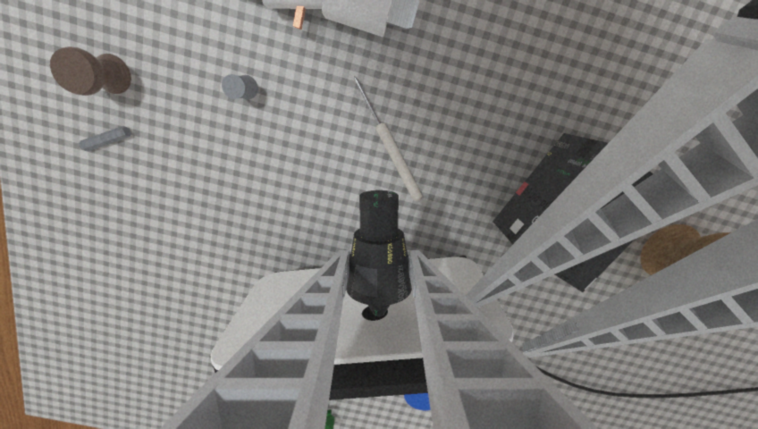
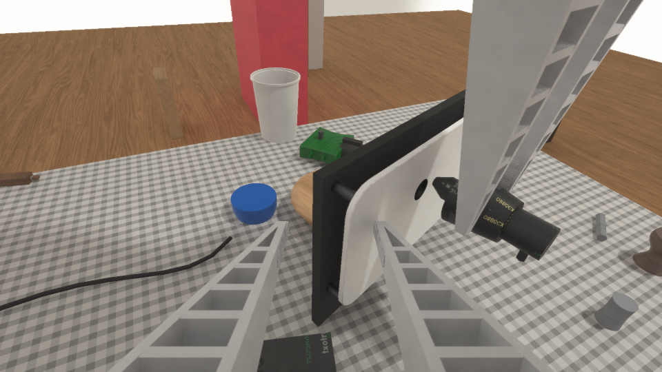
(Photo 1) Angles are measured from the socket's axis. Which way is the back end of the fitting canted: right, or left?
It's canted right.
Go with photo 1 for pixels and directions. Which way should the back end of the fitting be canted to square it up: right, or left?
It should be canted left.
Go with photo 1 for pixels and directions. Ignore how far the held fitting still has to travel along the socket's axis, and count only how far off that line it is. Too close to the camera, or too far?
Too close.
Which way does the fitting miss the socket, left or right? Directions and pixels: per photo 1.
right
